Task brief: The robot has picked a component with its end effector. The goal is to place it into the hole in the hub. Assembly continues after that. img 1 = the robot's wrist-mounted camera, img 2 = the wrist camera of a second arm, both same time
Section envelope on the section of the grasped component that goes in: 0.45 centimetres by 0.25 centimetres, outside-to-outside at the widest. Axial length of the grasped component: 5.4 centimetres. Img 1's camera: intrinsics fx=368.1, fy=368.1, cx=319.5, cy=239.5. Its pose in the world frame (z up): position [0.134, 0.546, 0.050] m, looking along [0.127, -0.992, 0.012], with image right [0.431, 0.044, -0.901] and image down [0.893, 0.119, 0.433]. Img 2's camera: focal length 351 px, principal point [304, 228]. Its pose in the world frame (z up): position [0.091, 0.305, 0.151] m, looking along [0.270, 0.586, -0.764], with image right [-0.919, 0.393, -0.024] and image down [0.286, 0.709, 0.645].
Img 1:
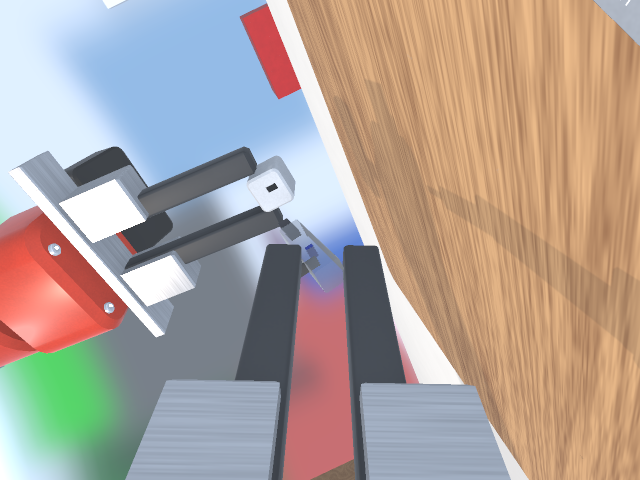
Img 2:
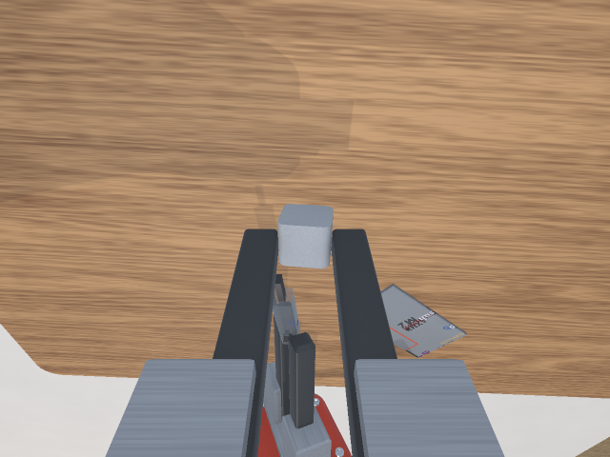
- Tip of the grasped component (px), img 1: [283, 223]
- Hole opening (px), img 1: [271, 187]
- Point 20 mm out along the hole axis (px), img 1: [267, 210]
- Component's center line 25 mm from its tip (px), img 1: [301, 242]
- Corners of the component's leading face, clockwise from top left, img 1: [277, 223], [286, 217], [289, 222], [280, 228]
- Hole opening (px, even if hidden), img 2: [310, 253]
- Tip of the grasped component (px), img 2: [277, 278]
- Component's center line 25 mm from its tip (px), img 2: [285, 309]
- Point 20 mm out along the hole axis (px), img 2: [309, 298]
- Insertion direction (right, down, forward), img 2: [0.01, -0.88, -0.47]
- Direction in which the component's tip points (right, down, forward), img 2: [-0.06, -0.63, -0.77]
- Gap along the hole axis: 11.8 mm
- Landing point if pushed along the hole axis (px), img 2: [277, 251]
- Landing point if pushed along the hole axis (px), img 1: [285, 209]
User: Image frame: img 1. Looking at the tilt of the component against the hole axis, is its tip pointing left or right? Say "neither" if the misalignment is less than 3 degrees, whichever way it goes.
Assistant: Left
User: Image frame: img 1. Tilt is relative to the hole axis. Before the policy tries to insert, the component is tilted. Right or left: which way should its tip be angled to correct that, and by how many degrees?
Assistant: Right, 16 degrees
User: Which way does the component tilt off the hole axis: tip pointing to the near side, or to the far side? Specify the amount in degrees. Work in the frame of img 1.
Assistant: Far side, 16 degrees
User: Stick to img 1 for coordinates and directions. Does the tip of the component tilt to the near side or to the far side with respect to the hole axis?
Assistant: Far side
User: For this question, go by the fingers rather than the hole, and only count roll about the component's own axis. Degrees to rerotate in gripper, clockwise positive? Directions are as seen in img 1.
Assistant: +28°
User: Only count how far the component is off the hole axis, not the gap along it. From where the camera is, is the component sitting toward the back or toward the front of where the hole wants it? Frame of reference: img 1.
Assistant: back
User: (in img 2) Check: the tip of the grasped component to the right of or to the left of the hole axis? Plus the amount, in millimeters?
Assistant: Left, 11.8 mm
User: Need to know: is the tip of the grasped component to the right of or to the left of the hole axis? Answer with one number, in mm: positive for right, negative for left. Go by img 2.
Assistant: -11.8
